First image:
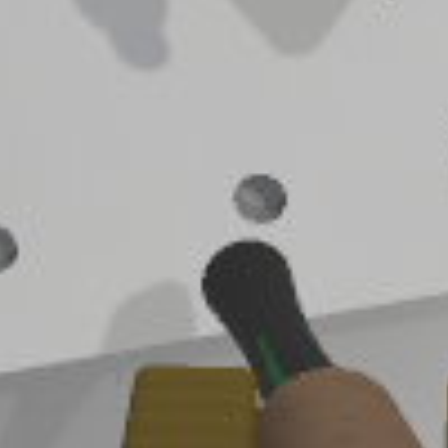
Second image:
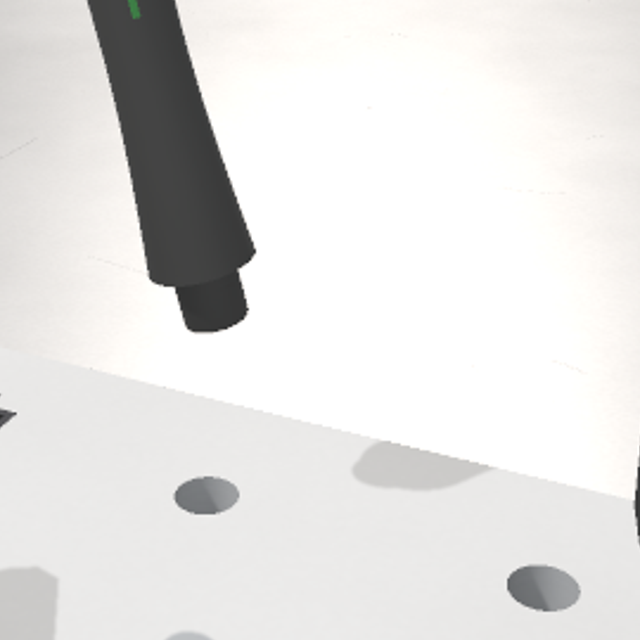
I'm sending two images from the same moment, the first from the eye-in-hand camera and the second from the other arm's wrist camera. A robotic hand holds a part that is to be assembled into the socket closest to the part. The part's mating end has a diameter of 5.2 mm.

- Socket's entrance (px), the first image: (260, 199)
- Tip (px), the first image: (239, 267)
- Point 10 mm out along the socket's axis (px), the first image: (254, 233)
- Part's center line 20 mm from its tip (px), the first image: (275, 337)
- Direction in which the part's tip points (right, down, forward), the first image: [-0.23, -0.33, 0.92]
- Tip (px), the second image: (217, 319)
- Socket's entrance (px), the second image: (206, 495)
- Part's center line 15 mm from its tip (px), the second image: (168, 139)
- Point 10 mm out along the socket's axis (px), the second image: (203, 394)
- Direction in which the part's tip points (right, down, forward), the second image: [0.23, 0.89, 0.39]
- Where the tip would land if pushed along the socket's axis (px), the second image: (222, 495)
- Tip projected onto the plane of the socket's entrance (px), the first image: (249, 205)

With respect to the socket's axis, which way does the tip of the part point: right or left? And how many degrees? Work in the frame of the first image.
12° left

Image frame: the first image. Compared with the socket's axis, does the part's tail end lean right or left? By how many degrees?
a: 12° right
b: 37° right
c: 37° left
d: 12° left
a

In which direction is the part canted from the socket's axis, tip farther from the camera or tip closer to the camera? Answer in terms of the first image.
Farther

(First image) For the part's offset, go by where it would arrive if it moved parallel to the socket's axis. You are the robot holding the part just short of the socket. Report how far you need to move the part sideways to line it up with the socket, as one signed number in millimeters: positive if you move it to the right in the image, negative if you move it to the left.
+1 mm

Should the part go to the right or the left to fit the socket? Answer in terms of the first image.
It should go to the right.

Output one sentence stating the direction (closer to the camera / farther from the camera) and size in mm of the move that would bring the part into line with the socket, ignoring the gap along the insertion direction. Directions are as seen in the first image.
Move it 1 mm closer to the camera.

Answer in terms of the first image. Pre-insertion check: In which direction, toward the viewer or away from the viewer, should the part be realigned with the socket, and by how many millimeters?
Toward the viewer, 1 mm

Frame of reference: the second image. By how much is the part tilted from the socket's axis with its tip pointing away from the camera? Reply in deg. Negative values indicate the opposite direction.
-5
